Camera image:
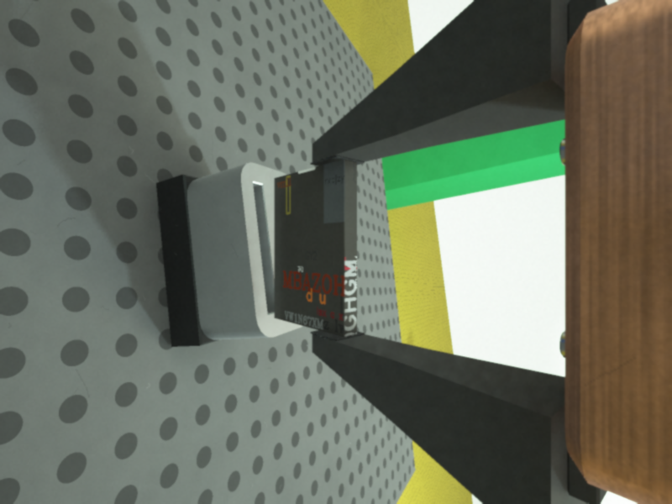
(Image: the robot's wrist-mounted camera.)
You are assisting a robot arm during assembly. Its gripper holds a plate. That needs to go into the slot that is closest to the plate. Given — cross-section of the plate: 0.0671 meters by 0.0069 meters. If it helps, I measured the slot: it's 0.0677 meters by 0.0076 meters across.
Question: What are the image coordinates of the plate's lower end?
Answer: [280, 248]
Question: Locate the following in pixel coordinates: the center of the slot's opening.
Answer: [265, 247]
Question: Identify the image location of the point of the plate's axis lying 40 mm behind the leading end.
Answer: [334, 248]
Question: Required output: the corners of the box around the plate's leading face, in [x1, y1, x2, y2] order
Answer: [274, 178, 286, 318]
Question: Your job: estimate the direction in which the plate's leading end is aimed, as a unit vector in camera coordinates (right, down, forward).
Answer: [-0.67, 0.00, 0.75]
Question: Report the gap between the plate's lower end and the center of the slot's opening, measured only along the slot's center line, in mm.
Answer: 14 mm
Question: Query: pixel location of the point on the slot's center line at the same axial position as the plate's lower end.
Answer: [287, 243]
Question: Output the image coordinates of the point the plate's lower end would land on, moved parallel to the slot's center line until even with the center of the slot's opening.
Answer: [258, 251]
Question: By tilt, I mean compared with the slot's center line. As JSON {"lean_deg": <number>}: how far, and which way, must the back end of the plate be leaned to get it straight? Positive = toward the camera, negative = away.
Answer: {"lean_deg": -23}
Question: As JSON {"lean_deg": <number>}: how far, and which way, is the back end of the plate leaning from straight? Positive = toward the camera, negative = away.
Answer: {"lean_deg": 23}
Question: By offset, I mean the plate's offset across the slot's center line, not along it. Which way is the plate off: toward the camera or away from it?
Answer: Toward the camera, 7 mm.
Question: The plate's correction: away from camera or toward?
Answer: Away from the camera.
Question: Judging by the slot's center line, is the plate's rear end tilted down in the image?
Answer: yes
